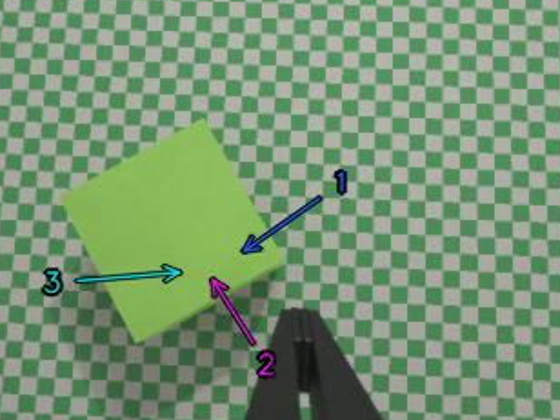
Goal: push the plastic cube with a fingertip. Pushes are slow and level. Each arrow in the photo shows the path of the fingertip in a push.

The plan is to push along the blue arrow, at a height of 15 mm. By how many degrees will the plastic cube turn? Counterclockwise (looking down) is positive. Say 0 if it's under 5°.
-37
